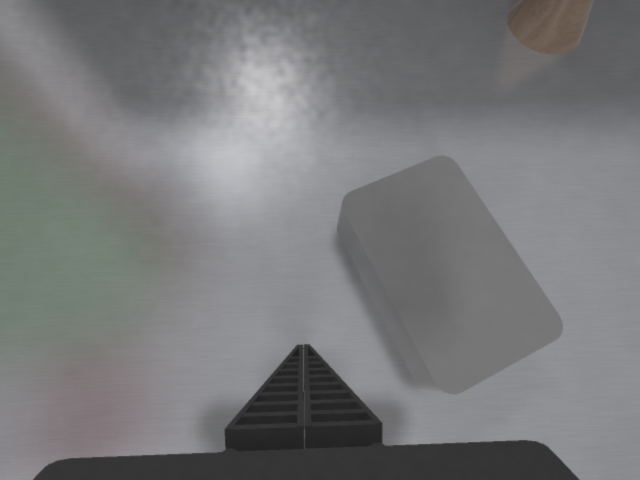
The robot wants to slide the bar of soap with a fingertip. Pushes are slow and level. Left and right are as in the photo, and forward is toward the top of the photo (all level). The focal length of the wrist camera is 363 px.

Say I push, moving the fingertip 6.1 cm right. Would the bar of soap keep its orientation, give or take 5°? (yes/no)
no
